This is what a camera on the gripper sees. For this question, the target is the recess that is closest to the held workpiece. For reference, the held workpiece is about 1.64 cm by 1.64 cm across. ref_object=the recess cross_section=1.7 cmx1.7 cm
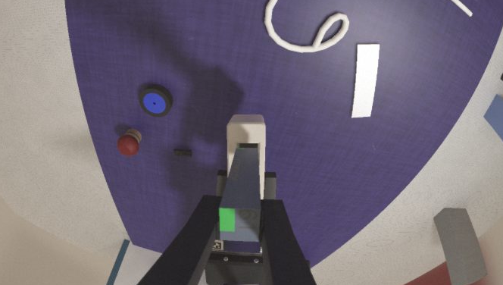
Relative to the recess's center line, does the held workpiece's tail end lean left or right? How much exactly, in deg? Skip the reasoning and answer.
0 deg

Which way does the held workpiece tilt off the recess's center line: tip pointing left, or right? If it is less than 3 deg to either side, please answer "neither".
neither

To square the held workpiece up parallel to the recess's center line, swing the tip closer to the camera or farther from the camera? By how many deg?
0 deg

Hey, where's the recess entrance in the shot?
[247, 154]

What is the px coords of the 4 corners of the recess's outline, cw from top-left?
[236, 143], [258, 143], [257, 164], [236, 164]

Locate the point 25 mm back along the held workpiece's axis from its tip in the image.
[245, 170]

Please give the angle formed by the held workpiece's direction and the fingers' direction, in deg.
2

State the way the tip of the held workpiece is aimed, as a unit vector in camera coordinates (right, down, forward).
[0.18, -0.20, 0.96]

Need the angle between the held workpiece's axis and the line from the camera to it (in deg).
18

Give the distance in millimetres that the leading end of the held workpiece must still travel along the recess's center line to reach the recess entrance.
Hard to tell at this size: probably 0 to 19 mm. A closer look would settle it.

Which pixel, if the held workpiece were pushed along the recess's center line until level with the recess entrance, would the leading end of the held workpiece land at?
[247, 153]
